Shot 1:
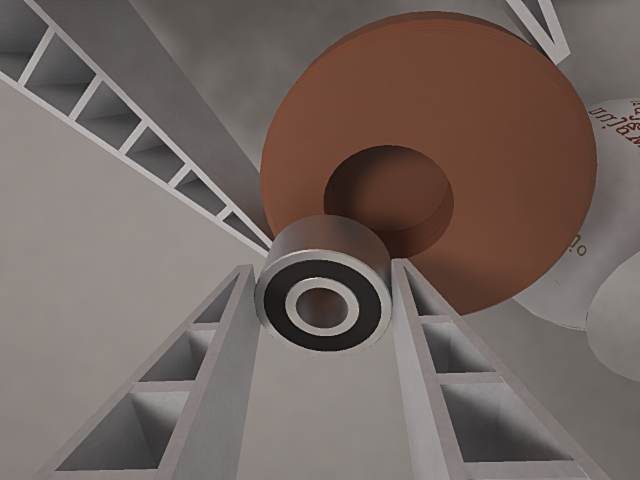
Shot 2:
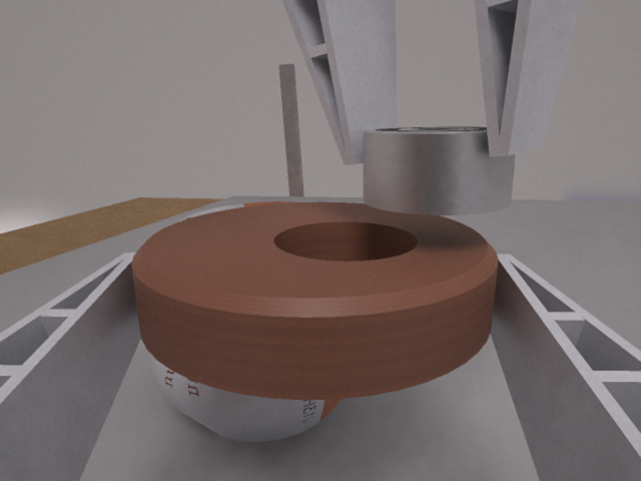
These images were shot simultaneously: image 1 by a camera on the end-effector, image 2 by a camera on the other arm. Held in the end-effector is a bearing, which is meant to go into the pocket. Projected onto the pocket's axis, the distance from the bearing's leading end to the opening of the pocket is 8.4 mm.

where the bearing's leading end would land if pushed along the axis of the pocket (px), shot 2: (432, 238)
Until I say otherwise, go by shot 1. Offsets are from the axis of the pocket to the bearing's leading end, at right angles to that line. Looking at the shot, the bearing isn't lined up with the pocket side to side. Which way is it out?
Left
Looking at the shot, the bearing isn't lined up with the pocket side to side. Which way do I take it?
Right
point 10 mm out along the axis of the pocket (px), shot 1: (386, 227)
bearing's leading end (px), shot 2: (434, 200)
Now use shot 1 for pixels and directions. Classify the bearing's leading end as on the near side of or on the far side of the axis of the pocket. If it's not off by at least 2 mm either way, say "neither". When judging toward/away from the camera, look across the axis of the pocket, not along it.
far side
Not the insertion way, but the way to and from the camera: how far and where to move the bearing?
14.8 mm closer to the camera
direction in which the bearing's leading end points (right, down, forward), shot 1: [0.11, -0.52, 0.84]
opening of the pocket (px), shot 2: (345, 238)
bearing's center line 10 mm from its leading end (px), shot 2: (436, 152)
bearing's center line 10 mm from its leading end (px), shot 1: (324, 294)
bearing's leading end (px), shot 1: (329, 269)
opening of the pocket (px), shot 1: (387, 206)
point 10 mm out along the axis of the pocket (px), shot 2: (346, 193)
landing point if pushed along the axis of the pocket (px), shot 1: (333, 250)
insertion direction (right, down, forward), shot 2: [0.00, 0.96, 0.27]
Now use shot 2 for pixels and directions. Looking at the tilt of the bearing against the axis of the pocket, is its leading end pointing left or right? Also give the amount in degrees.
1° right
